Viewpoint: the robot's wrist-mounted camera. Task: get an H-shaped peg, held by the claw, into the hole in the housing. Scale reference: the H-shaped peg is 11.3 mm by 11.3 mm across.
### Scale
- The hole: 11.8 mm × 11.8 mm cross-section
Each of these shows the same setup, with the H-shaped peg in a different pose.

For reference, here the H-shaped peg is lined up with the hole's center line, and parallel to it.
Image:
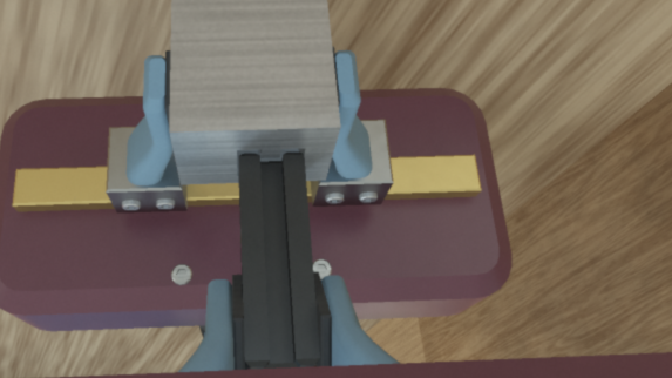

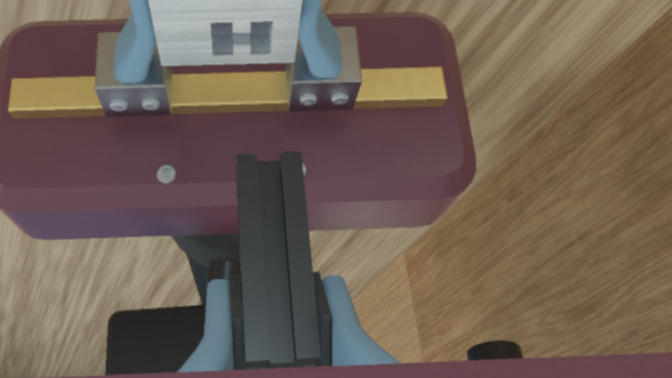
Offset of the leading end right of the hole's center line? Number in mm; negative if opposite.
+3.8
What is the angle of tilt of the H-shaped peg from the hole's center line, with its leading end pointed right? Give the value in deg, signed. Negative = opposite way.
-1
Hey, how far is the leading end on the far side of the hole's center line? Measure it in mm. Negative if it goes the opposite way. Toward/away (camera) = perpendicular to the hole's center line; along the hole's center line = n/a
+0.1
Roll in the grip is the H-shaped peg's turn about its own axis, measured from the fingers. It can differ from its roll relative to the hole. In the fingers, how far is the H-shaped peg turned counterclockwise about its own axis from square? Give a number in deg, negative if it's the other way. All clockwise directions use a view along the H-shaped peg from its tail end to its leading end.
0
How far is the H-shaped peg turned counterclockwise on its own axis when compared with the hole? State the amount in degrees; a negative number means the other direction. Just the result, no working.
0
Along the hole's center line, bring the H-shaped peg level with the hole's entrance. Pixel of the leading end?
(260, 38)

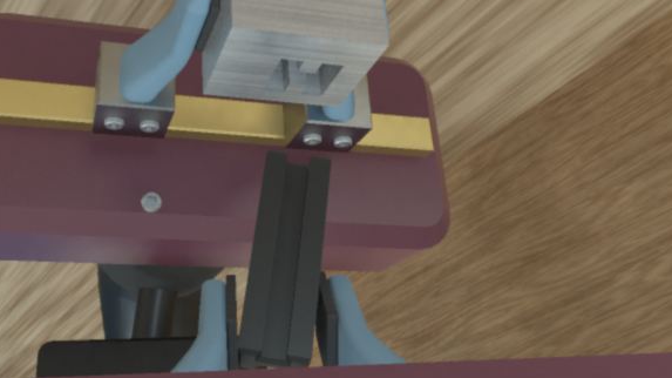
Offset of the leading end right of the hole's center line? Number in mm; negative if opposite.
-2.1
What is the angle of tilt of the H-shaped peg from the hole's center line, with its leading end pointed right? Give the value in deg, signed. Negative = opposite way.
+10
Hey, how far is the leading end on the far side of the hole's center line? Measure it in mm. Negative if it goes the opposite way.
+5.2
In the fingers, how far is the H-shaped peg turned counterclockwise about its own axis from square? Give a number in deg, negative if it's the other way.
0
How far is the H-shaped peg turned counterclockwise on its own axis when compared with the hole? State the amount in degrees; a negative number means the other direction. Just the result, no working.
+15
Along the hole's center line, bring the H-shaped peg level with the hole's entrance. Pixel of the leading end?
(291, 92)

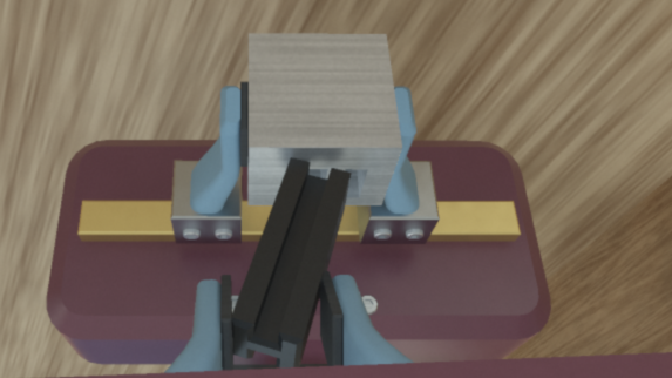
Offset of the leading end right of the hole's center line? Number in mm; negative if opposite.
-2.7
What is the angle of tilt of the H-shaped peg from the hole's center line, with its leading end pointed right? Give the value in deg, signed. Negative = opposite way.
+17
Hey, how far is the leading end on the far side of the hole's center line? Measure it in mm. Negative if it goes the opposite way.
-6.2
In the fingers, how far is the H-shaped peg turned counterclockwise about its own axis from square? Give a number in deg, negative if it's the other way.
-1
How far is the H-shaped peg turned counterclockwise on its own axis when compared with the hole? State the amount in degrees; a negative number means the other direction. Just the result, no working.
+1
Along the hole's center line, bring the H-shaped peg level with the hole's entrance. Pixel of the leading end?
(318, 169)

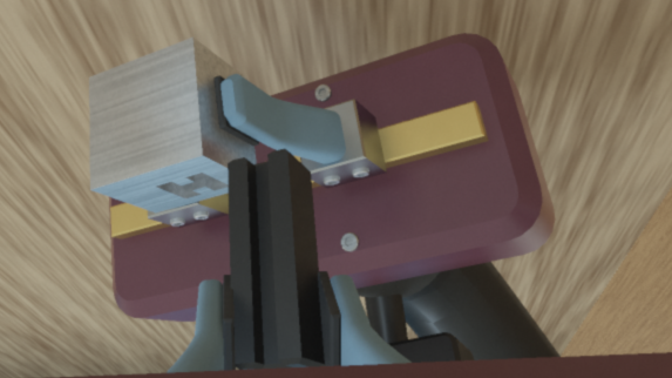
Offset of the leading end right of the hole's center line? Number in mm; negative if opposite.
+15.3
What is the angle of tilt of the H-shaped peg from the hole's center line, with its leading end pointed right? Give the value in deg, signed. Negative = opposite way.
+4
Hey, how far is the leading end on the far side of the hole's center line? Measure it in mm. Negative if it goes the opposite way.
-26.4
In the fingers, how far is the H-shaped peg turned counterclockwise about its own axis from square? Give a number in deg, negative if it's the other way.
+25
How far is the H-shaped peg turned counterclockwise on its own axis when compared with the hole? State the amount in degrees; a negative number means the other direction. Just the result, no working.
-4
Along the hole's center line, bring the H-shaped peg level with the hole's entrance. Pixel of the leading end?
(265, 130)

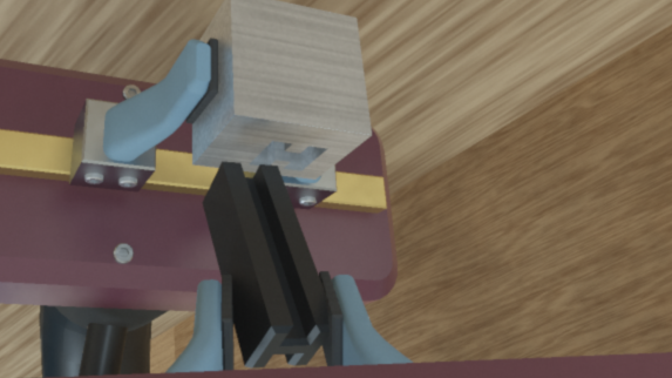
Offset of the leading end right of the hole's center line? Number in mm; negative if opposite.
-9.7
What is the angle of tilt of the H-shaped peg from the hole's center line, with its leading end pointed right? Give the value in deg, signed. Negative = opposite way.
-13
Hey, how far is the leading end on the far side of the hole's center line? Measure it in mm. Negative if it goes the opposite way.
-4.5
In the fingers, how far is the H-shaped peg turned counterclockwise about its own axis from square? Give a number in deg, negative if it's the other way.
-22
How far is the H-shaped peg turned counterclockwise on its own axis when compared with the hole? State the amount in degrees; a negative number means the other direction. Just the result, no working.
-2
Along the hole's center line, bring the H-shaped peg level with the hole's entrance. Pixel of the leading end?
(237, 149)

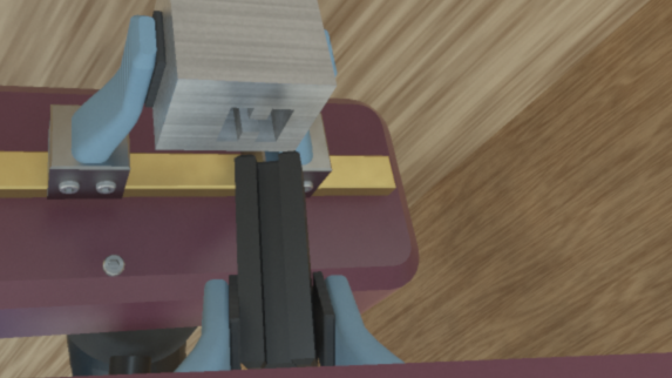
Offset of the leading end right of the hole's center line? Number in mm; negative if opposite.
+1.7
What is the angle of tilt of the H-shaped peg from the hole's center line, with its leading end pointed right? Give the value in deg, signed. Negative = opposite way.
+6
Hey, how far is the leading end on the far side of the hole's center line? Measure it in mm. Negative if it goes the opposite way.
+1.2
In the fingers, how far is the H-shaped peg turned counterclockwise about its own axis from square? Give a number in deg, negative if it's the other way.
+8
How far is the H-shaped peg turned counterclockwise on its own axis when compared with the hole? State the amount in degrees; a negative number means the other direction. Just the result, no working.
+23
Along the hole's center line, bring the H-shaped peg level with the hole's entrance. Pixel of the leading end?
(264, 127)

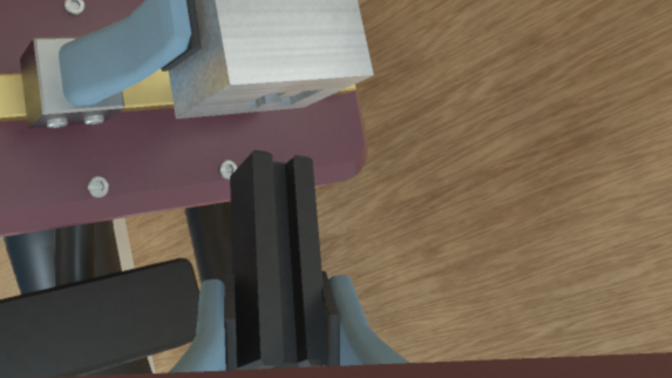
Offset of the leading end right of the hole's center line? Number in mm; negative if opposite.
-3.8
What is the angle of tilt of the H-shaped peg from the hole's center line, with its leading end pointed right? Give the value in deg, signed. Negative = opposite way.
+7
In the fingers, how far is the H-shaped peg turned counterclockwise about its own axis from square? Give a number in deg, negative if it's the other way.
-21
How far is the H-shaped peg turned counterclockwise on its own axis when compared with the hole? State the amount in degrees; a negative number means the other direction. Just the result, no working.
+4
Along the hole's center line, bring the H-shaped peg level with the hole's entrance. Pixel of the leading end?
(259, 103)
